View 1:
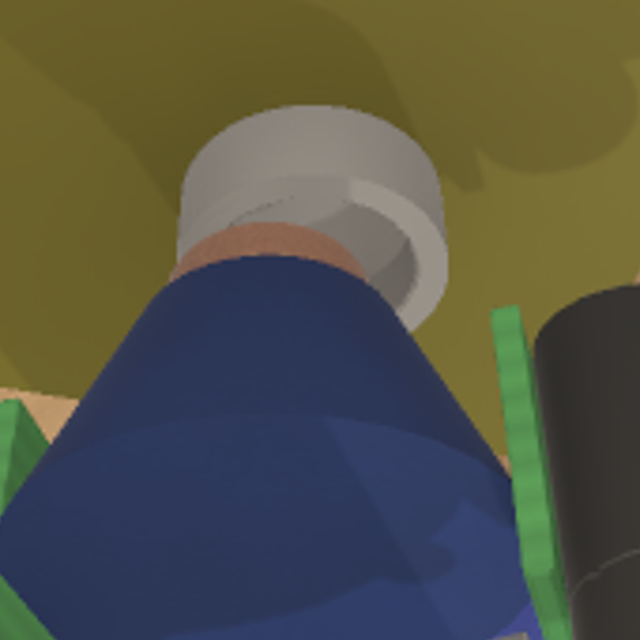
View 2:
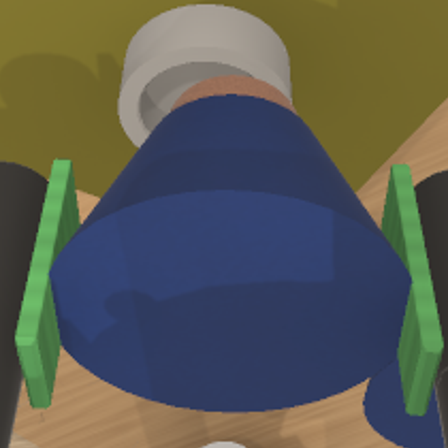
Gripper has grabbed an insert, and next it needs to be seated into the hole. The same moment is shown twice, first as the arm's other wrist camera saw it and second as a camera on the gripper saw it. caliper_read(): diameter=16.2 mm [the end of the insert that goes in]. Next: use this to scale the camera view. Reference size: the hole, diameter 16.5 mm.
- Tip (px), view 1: (268, 290)
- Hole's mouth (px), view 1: (312, 274)
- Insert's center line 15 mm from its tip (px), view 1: (268, 441)
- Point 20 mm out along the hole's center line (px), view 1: (315, 479)
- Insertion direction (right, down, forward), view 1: [0.01, -0.60, 0.80]
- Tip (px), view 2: (233, 120)
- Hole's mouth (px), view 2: (205, 112)
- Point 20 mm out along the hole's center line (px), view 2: (199, 246)
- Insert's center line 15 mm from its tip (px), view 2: (231, 218)
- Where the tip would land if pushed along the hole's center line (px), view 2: (233, 114)
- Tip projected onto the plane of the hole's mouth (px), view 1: (268, 280)

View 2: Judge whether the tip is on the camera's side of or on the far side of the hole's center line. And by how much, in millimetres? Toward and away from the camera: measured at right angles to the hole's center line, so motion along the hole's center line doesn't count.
0 mm

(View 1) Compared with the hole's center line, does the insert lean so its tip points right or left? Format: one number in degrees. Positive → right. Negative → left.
-1
